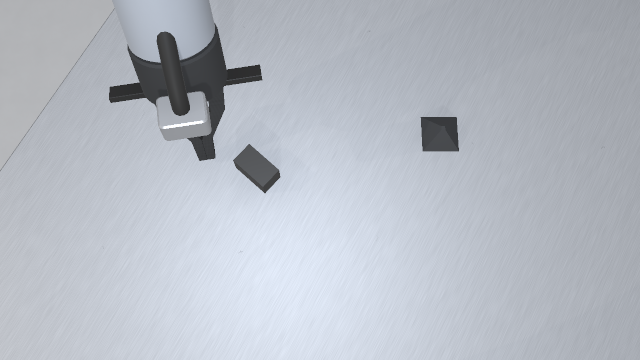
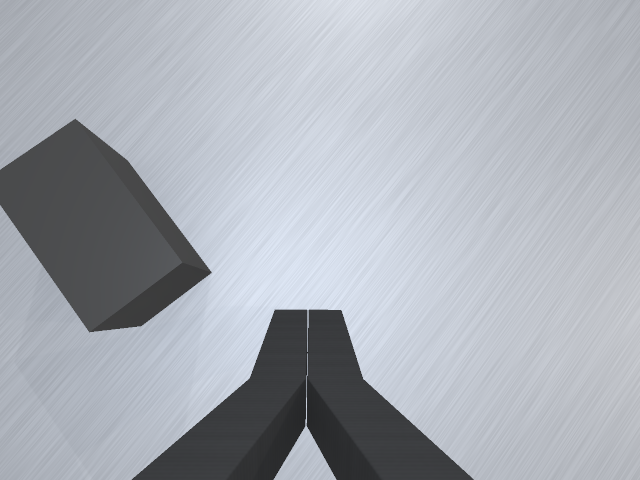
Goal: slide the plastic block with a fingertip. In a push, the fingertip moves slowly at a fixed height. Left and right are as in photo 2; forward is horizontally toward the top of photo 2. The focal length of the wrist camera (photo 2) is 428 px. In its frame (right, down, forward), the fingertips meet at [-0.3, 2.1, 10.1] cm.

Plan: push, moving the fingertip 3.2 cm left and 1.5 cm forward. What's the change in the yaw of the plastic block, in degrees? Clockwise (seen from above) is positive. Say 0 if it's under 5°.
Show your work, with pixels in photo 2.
The push goes from [307, 329] to [176, 267].
In photo 2, it goes mostly left.
The center of mass is at [111, 232]. Projected to the push's height, it's at [118, 235].
The push's line passes through the center of mass.
Pushing left, through the center of mass, slides it with almost no turn.
Answer: 0
